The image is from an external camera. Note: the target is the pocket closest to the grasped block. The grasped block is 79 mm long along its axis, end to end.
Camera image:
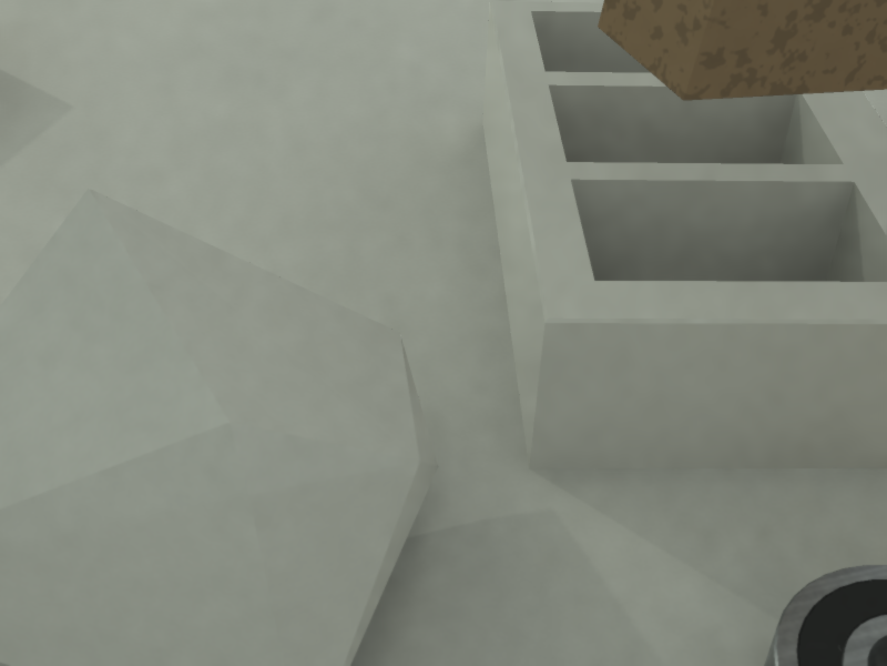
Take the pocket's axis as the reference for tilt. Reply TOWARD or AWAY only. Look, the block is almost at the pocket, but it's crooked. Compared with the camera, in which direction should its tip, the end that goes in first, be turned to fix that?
AWAY
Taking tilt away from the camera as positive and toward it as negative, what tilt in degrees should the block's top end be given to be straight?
-3°
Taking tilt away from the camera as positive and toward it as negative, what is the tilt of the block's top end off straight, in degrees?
+3°
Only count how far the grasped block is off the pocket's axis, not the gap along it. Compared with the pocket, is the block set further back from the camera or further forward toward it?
Further back
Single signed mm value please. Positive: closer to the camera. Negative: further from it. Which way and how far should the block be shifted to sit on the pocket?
3.9
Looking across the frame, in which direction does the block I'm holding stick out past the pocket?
To the left.
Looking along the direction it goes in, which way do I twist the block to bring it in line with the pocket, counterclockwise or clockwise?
Twist it 22° clockwise.
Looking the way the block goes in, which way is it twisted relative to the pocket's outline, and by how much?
Counterclockwise, 22°
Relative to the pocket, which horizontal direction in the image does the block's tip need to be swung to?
Right
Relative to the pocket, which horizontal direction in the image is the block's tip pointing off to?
Left
